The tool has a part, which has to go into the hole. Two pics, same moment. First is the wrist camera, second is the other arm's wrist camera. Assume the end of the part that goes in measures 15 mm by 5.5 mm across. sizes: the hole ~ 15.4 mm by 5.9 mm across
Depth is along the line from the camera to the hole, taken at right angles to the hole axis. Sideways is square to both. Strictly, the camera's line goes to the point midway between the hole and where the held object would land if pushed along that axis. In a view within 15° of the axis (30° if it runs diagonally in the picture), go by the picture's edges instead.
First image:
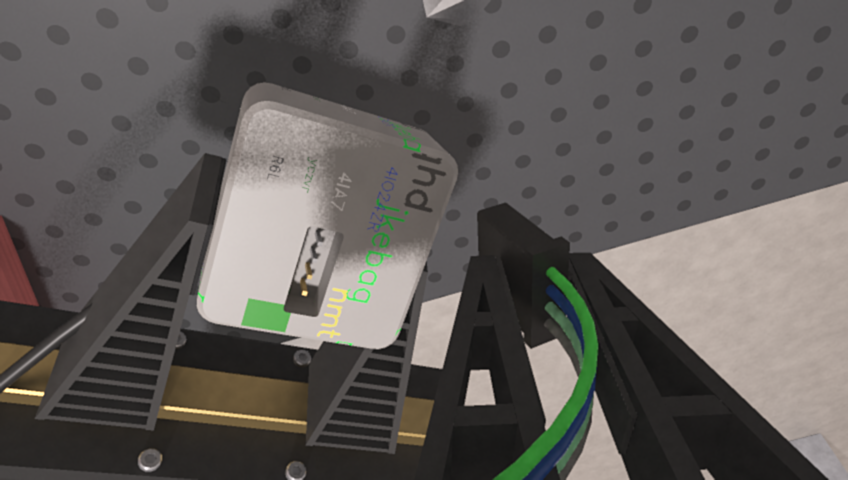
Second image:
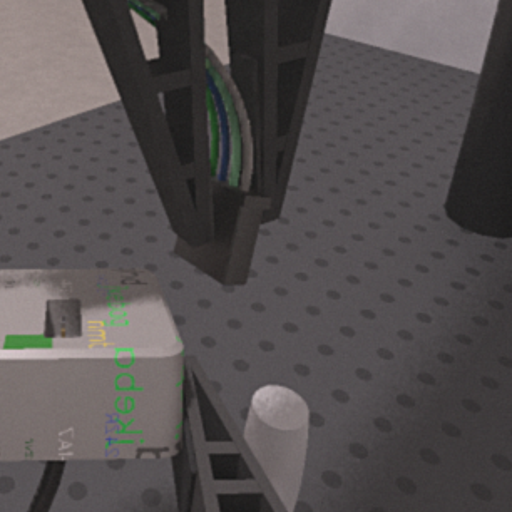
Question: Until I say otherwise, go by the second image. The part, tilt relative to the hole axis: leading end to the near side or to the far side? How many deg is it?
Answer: 0.0°
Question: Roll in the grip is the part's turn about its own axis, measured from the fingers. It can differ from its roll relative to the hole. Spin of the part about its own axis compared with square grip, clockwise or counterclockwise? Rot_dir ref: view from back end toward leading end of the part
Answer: counterclockwise
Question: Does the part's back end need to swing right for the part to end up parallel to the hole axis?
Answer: no
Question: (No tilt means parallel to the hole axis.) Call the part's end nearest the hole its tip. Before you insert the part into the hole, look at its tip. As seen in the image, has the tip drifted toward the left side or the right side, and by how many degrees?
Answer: The left side, 11.7 degrees
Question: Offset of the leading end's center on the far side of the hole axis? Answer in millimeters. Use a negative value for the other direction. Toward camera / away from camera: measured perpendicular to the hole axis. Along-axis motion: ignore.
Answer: 15.2
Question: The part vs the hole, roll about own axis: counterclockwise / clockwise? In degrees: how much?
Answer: 26.5° counterclockwise
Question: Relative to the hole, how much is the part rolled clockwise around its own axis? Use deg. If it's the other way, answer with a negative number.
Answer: -26.5
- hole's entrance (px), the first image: (313, 273)
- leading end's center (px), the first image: (492, 246)
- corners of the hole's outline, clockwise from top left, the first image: (308, 225), (345, 233), (317, 317), (282, 311)
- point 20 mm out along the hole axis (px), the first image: (327, 341)
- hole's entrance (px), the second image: (63, 317)
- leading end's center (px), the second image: (208, 268)
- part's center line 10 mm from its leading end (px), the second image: (220, 214)
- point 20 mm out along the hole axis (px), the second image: (62, 193)
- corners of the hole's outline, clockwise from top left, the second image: (46, 299), (80, 298), (82, 337), (43, 337)
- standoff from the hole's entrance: 3.5 mm
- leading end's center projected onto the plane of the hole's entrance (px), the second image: (207, 287)
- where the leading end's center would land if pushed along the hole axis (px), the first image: (484, 237)
